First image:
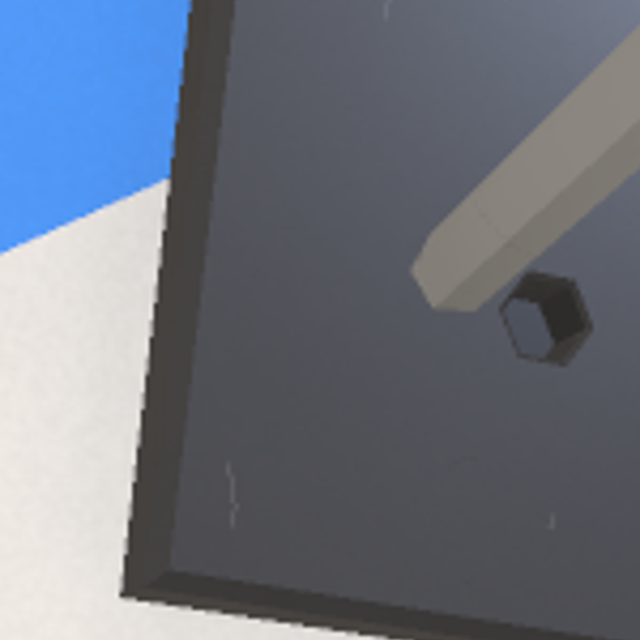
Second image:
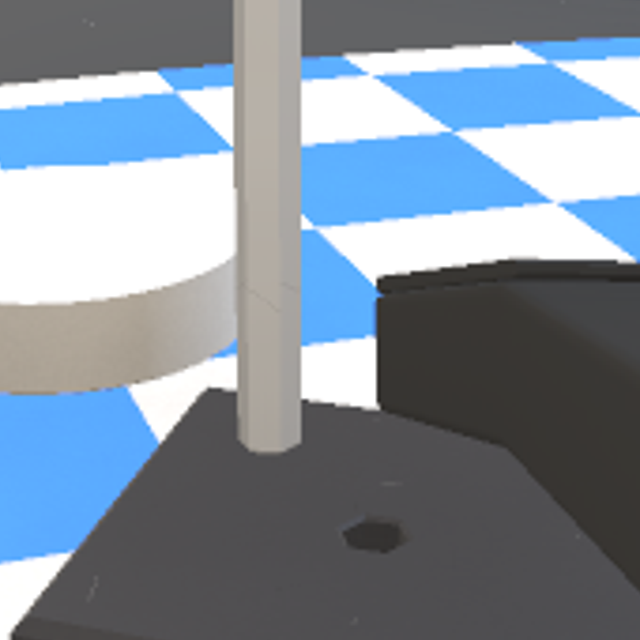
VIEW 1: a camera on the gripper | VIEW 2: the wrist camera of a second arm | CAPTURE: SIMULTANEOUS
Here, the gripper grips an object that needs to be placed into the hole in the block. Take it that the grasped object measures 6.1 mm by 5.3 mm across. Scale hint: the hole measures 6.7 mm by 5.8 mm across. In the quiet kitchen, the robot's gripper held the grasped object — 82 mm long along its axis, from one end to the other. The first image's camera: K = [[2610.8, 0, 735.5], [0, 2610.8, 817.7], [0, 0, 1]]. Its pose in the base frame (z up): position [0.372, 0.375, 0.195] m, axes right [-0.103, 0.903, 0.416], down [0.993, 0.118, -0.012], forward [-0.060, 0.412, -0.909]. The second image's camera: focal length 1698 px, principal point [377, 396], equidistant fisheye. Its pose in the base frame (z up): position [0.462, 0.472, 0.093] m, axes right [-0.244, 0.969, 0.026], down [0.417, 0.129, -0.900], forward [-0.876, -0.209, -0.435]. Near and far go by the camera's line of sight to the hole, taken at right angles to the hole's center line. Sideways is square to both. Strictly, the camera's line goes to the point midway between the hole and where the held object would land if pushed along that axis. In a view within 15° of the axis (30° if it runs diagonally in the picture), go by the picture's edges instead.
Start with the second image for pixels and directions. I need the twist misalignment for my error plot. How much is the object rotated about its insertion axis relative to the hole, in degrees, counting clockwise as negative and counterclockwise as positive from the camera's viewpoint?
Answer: 8°
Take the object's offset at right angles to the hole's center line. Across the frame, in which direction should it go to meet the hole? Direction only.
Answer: right
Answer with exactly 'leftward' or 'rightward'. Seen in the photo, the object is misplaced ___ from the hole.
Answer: leftward
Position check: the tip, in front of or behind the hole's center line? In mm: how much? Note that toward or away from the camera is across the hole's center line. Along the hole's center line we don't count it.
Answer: 2 mm behind
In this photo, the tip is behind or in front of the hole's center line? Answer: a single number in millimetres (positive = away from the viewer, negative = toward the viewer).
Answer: 2
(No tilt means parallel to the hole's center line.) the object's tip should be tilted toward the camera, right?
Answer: no
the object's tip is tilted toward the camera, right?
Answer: yes
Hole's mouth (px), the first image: [546, 318]
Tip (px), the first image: [450, 274]
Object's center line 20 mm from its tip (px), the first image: [542, 189]
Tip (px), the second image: [270, 443]
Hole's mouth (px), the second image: [375, 533]
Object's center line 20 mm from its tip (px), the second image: [267, 242]
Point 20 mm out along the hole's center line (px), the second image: [380, 344]
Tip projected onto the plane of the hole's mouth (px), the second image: [270, 520]
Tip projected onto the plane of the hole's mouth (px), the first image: [414, 297]
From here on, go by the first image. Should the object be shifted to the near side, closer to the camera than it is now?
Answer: No
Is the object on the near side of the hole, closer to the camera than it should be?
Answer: Yes
